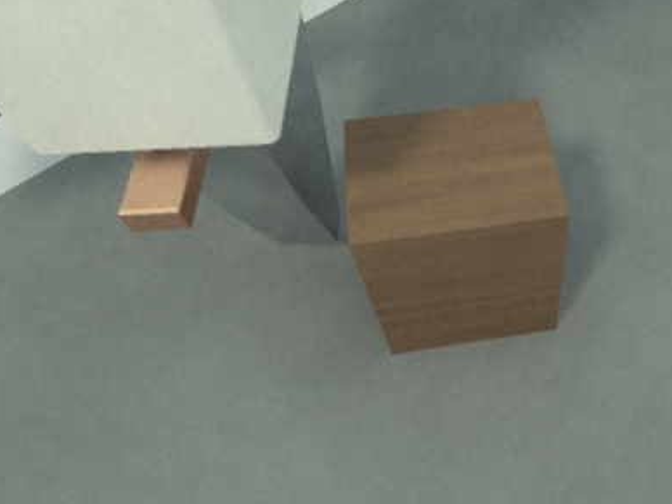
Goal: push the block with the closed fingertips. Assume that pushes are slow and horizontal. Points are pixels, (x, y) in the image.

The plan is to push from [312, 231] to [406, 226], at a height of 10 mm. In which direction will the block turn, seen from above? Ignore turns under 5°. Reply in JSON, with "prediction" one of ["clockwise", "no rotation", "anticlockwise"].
{"prediction": "clockwise"}
